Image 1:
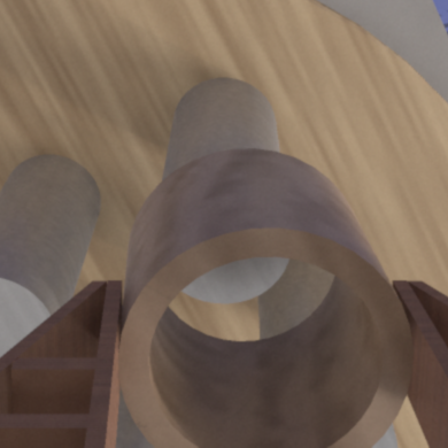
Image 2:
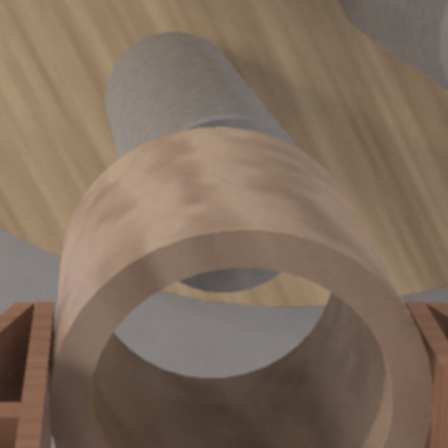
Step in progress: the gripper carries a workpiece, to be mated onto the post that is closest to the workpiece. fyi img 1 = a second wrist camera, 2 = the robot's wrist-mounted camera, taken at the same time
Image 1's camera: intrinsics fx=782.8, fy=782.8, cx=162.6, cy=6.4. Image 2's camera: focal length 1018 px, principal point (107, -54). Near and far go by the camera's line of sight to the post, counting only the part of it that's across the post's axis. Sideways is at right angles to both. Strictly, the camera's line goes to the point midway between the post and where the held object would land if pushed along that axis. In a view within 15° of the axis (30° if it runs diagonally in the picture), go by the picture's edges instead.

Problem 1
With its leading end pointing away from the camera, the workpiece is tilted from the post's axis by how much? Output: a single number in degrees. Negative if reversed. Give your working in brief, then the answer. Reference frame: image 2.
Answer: Leading end at (213, 269)
20 mm back along its center line: (240, 405)
If it were straight, that would be at (263, 390)
The difference has a component of 4.6 px farther from the camera
At about 12.09 px/mm, that's 4.6 / 12.09 = 0.4 mm
Its tail end leans asin(0.4 / 20) = 1° that way, so its leading end points closer to the camera
=> -1

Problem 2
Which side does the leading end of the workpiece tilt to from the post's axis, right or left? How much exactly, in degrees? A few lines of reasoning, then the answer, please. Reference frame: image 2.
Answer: Leading end at (213, 269)
20 mm back along its center line: (240, 405)
If it were straight, that would be at (263, 390)
The difference has a component of 27.4 px left
At about 13.3 px/mm, that's 27.4 / 13.3 = 2.1 mm
Its tail end leans asin(2.1 / 20) = 6° that way, so its leading end points right
=> 6° right

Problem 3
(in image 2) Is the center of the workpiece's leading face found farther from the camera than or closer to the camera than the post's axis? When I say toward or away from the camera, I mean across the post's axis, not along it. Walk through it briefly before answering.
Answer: Image 2: leading end at (213, 269), post at (228, 206)
Image 1: leading end at (244, 258), post at (221, 243)
Let g be the gap along the axis, d the offset away from image 2's camera, and s the offset to the right in image 2
s ≈ -3.9 mm
In image 2 it looks 4.5 mm out along the axis: 0.43 g + 0.9 d + 0.04 s = 4.5
In image 1 it looks 1.6 mm out along the axis: 0.53 g - 0.77 d + 0.36 s = 1.6
Solving: g = 7.8 mm, d = 1.5 mm
=> Farther

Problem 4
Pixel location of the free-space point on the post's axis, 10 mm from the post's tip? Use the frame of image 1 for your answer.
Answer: (219, 288)

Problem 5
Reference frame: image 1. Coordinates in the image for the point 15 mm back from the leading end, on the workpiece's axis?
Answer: (259, 332)

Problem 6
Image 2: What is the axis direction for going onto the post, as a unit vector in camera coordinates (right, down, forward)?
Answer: [-0.09, -0.14, 0.99]

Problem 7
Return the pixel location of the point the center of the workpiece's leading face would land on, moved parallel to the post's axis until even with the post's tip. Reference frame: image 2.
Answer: (199, 235)

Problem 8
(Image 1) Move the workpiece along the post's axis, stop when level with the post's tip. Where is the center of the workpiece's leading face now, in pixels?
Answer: (243, 224)

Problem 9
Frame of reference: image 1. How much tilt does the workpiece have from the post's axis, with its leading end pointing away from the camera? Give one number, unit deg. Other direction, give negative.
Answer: 3
